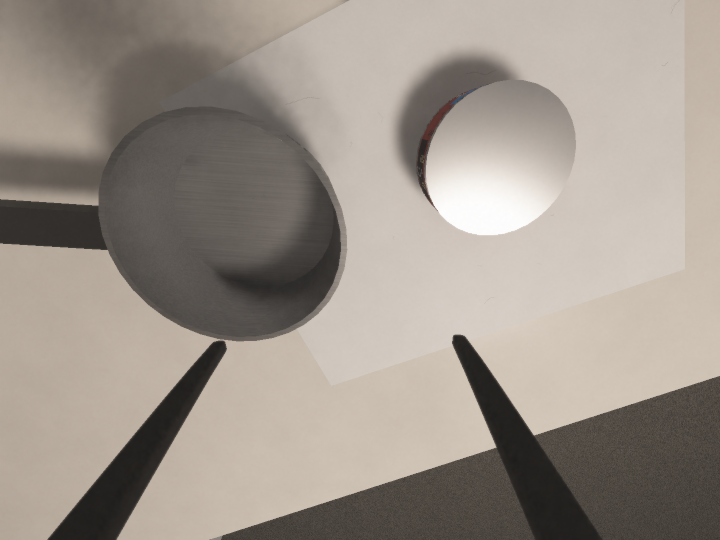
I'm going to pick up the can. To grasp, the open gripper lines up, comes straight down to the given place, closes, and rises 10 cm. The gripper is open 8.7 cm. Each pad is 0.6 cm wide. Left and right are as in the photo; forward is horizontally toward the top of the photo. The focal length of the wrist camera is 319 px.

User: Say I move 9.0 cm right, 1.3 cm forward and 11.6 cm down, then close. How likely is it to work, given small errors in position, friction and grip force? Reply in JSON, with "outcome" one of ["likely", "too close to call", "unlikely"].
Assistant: {"outcome": "unlikely"}
